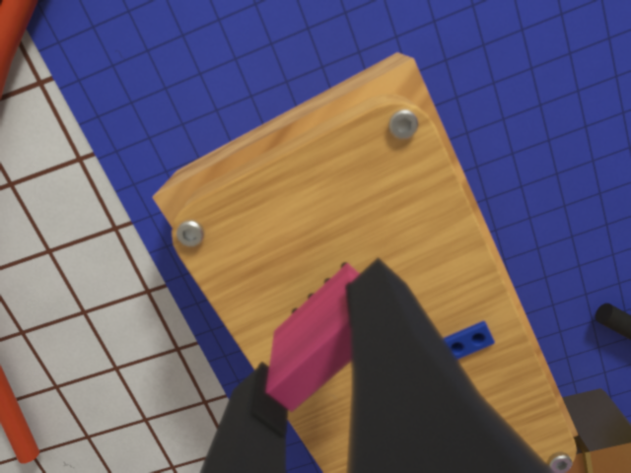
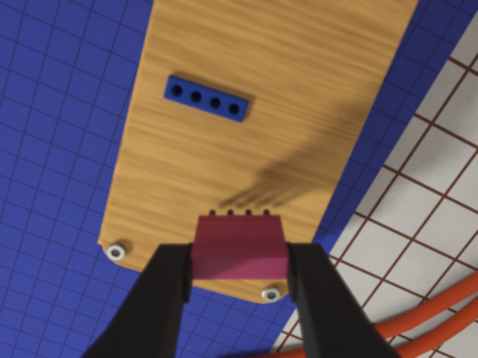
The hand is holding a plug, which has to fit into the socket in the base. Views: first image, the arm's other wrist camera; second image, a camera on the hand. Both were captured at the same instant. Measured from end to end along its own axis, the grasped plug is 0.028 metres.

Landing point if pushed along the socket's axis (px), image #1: (320, 289)
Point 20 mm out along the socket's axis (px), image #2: (199, 117)
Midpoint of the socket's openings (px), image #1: (446, 352)
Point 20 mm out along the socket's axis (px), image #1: (470, 411)
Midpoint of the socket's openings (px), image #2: (206, 99)
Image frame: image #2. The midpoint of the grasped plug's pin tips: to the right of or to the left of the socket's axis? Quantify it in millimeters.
12.0 mm right
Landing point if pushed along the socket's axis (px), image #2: (239, 212)
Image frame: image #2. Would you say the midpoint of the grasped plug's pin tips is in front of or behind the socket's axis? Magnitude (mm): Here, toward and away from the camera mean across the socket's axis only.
30.6 mm behind
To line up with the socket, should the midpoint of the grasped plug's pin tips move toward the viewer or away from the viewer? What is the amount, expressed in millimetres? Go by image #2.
30.6 mm toward
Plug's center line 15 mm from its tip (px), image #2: (239, 238)
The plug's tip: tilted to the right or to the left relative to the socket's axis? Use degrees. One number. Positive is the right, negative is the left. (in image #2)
0
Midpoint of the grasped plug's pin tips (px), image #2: (239, 212)
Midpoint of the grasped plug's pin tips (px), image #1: (320, 289)
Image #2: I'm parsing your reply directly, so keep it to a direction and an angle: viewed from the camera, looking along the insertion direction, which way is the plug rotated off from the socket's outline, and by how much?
counterclockwise 18°
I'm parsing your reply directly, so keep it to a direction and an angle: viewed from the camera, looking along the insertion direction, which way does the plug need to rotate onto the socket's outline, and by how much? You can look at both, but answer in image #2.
clockwise 18°
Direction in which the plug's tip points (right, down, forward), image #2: [0.00, -0.36, 0.93]
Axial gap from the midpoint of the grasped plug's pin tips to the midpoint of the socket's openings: 0.1 mm
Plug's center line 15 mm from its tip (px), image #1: (321, 325)
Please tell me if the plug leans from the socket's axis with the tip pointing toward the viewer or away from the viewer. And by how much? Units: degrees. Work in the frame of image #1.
0 deg
